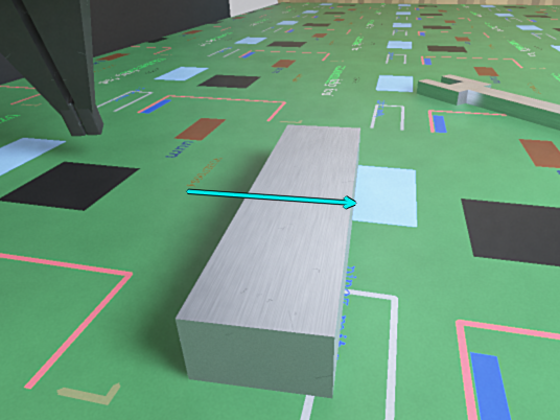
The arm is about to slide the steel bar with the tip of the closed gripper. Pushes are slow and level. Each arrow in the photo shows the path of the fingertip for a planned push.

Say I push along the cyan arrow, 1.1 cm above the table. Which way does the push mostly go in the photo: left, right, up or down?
right

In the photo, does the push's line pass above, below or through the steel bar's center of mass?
Above it

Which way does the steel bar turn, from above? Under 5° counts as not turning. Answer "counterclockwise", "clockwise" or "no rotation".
clockwise
